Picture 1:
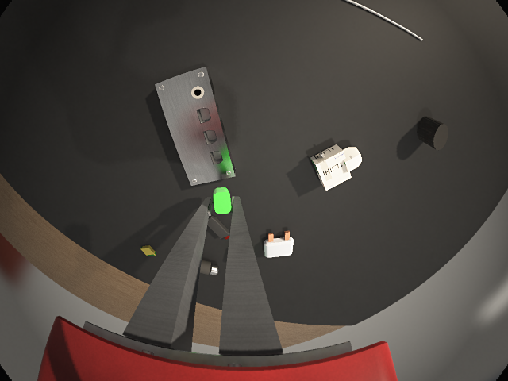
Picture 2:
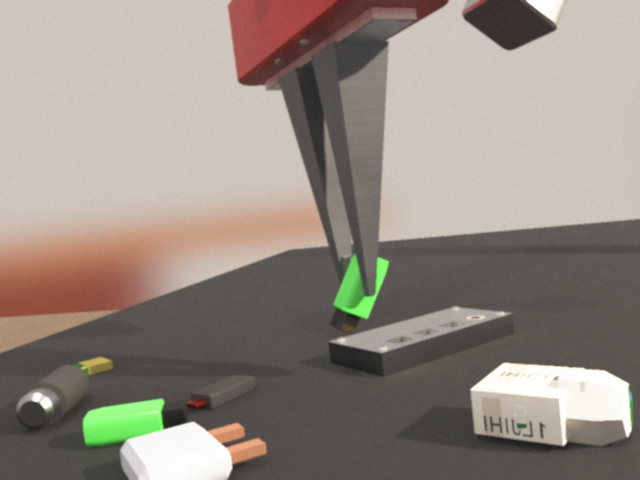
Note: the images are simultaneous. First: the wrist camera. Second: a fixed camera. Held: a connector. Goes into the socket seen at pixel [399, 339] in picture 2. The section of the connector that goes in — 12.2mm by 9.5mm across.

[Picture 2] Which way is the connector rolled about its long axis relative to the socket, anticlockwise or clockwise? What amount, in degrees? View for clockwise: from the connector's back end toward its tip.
10 degrees clockwise
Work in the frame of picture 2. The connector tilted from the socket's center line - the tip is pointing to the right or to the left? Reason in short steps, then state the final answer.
Tip at x=342, y=329
20 mm back along its center line: x=357, y=294
If it were straight, that would be at x=338, y=292
The difference has a component of 17.7 px to the right
At about 1.89 px/mm, that's 17.7 / 1.89 = 9.4 mm
Its back end leans asin(9.4 / 20) = 28° that way, so its tip points to the left
=> left
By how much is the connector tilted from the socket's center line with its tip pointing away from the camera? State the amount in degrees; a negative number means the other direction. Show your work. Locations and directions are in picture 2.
If it were straight, the connector would be seen about 78° from end-on
It's seen about 83° from end-on
Its back end leans 83 - 78 = 5° further from the camera, so its tip points nearer to the camera
=> -5
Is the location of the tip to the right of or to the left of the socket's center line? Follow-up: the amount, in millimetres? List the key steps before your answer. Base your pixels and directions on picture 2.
Tip at x=342, y=329, socket at x=399, y=339
Gap along the axis ≈ 12.6 mm
Pushed straight in, it lands at x=345, y=353
Its miss has a component of 55.5 px to the left
Scale that way ≈ 1.84 px/mm
Offset = 55.5 / 1.84 = 30.2 mm
=> 30.2 mm left
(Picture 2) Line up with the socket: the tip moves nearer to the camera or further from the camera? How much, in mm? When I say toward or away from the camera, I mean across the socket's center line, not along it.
18.4 mm further
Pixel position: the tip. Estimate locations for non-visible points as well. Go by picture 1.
x=221, y=195
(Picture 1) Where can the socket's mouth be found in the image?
x=216, y=157
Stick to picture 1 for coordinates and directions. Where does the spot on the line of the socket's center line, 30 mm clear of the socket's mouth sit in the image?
x=212, y=172
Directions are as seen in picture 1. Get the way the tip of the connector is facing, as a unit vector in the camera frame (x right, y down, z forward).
[-0.19, -0.10, 0.98]
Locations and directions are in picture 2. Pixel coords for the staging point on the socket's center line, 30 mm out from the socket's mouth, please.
x=394, y=286
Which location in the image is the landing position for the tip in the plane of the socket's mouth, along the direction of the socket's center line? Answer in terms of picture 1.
x=222, y=188
